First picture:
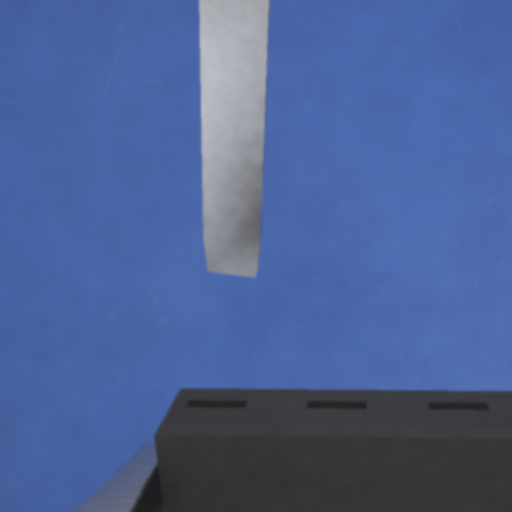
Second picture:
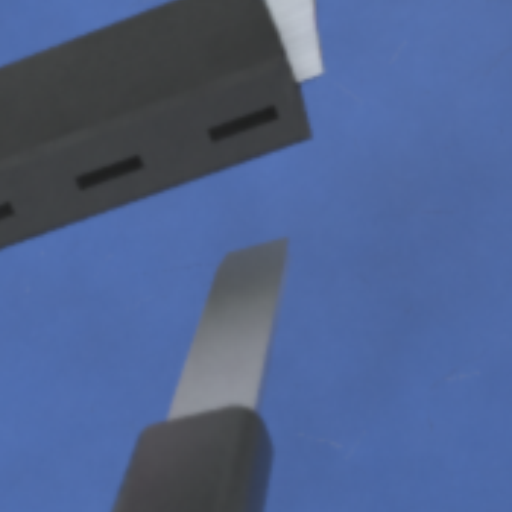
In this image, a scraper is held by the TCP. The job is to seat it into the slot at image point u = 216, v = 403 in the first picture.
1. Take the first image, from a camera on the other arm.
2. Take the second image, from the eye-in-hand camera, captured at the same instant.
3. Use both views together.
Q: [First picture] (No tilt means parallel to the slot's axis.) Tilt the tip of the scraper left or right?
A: Right
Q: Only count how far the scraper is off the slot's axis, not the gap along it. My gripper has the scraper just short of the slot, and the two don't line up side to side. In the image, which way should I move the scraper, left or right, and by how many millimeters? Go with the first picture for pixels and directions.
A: Left, 6 mm
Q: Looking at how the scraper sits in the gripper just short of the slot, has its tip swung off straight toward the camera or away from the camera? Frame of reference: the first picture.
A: Its tip has swung 9° away from the camera.
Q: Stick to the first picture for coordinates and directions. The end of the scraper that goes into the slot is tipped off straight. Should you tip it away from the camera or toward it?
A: toward
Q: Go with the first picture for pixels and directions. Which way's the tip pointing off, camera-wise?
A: Away from the camera.
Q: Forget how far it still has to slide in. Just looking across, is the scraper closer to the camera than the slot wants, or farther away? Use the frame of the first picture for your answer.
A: farther away
